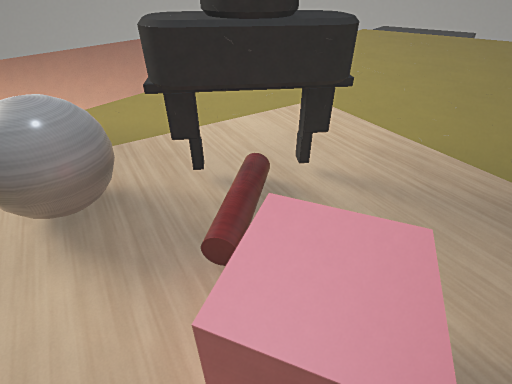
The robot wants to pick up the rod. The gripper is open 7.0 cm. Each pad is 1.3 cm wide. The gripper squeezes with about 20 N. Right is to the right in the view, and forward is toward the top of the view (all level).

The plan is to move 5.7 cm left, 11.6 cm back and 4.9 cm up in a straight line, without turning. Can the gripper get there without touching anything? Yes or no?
Yes
